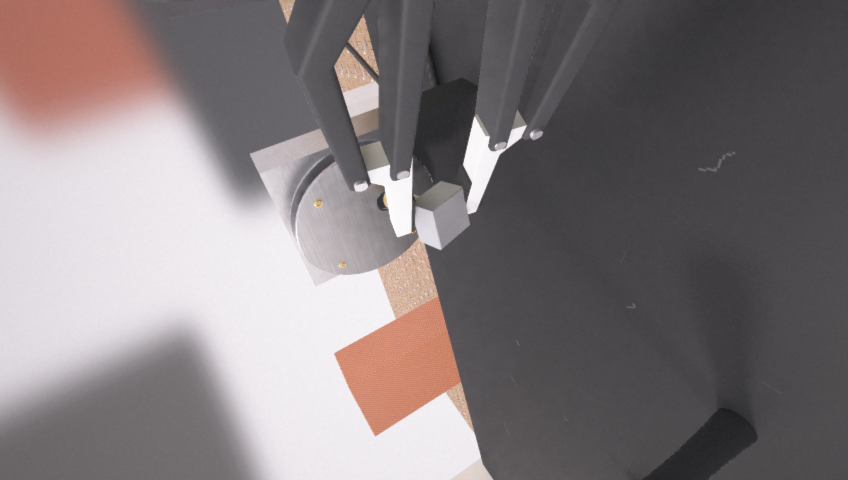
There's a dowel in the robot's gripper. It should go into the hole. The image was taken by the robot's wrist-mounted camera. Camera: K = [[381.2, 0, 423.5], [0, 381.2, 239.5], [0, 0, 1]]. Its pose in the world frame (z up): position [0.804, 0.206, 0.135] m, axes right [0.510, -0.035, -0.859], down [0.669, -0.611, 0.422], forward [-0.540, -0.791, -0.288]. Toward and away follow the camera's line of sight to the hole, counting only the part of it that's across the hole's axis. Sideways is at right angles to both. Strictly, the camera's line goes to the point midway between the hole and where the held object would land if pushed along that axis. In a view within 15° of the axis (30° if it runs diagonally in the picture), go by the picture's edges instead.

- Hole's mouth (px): (387, 200)
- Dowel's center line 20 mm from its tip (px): (417, 206)
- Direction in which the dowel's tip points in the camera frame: [-0.70, -0.29, 0.66]
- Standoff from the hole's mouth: 6.2 mm
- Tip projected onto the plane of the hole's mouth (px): (386, 192)
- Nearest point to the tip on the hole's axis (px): (392, 206)
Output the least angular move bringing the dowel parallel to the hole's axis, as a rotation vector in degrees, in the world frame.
[2, -17, -11]
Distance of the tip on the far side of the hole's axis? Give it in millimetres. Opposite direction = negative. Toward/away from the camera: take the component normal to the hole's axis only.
-5.1
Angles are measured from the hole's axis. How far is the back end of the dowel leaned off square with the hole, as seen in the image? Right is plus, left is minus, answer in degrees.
20°
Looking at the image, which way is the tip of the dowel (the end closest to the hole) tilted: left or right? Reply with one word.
left
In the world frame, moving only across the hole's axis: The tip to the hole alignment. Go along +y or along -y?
-y
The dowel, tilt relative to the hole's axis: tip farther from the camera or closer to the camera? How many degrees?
4° farther
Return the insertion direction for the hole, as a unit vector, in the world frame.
[-0.99, -0.14, 0.00]
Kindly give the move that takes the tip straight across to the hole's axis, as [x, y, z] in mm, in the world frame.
[0.8, -5.6, 0.4]
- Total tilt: 20°
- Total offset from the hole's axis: 5.7 mm
